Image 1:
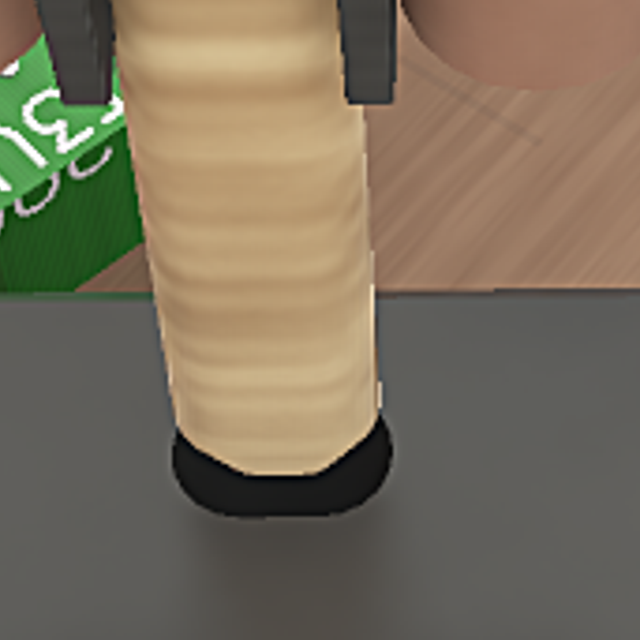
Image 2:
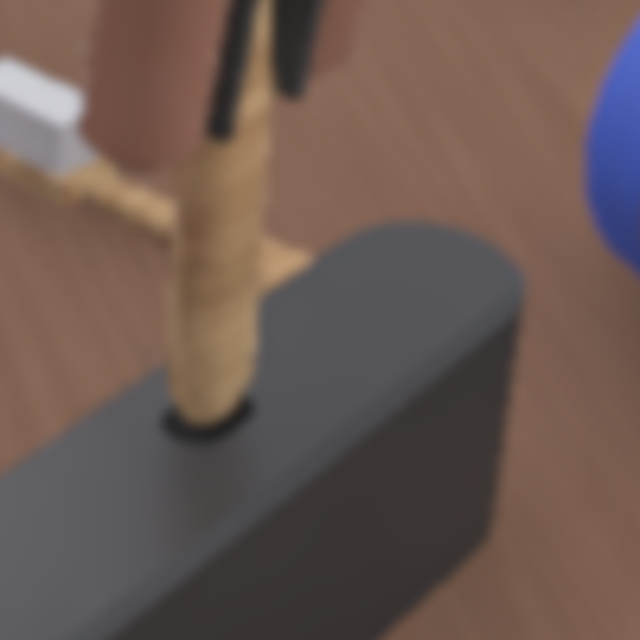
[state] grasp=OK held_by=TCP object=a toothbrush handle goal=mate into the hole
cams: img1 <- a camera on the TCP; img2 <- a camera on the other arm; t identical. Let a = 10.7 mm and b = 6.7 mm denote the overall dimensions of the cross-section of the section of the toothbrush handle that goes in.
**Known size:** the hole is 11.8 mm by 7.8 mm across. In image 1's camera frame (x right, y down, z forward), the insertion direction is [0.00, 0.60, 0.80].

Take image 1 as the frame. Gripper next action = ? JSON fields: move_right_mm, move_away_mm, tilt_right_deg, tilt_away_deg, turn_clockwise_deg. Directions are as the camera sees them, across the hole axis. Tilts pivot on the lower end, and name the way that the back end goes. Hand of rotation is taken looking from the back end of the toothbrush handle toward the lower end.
{"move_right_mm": 0.0, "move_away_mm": 0.0, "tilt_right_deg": 0, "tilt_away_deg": 0, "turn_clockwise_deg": 0}
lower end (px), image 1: (281, 441)
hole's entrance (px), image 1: (282, 452)
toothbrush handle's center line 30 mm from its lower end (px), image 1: (242, 99)
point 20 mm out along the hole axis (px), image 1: (258, 240)
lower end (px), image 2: (208, 406)
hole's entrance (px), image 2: (207, 415)
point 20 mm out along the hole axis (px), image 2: (216, 255)
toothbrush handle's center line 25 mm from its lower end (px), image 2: (219, 202)
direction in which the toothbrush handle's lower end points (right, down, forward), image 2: [-0.01, 0.89, 0.46]
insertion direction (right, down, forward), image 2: [-0.01, 0.89, 0.46]
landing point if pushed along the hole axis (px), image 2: (207, 415)
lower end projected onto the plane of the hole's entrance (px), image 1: (282, 452)
